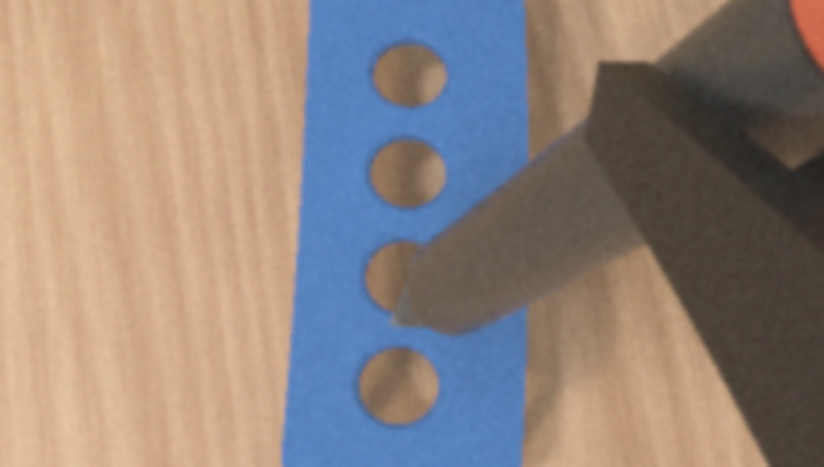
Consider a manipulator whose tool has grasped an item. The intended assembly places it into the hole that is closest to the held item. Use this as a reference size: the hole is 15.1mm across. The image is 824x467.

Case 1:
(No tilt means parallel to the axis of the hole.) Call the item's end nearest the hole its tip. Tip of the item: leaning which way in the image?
Left
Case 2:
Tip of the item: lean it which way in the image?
Right
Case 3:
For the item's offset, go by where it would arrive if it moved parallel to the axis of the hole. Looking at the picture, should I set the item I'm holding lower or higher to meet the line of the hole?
lower
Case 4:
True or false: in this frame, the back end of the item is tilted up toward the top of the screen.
False
